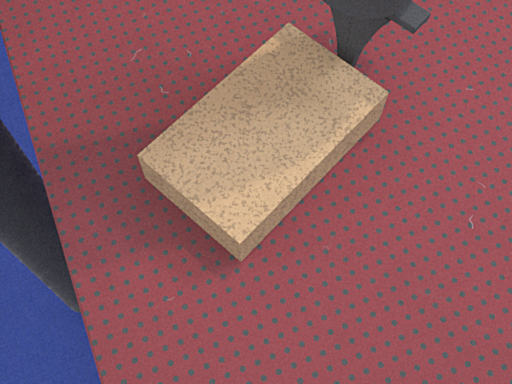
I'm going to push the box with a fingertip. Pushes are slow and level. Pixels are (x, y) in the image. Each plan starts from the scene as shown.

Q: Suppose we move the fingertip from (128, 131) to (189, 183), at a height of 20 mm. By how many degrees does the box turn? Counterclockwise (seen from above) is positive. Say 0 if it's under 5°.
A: 20

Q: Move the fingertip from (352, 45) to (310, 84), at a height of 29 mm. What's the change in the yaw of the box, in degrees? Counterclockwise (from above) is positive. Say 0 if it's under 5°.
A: 0

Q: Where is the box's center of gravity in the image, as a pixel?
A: (266, 135)

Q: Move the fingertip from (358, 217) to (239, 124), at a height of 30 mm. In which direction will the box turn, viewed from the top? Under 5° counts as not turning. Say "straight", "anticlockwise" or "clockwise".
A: clockwise

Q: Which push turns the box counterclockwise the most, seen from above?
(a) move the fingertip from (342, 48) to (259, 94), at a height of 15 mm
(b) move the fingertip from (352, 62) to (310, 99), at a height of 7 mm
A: (a)

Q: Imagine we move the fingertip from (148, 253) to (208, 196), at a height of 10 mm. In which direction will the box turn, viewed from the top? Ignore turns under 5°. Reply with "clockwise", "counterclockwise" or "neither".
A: neither

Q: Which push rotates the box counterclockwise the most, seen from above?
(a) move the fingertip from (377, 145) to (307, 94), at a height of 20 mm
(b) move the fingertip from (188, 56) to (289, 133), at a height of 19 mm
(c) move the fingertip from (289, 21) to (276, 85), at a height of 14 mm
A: (a)

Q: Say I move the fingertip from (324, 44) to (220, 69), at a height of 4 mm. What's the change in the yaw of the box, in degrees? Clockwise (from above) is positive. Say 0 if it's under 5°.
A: -29

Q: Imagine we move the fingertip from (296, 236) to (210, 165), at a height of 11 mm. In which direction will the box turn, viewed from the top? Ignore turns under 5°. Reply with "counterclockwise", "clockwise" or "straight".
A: clockwise

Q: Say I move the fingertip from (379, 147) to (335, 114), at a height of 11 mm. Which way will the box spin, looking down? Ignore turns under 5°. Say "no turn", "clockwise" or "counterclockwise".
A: counterclockwise

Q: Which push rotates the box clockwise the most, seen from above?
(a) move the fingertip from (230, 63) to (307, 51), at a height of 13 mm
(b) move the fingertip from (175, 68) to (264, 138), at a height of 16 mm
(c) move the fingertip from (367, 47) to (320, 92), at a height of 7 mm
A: (a)

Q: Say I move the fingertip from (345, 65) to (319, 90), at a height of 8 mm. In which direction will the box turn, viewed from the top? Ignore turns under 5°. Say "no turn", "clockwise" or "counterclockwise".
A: no turn
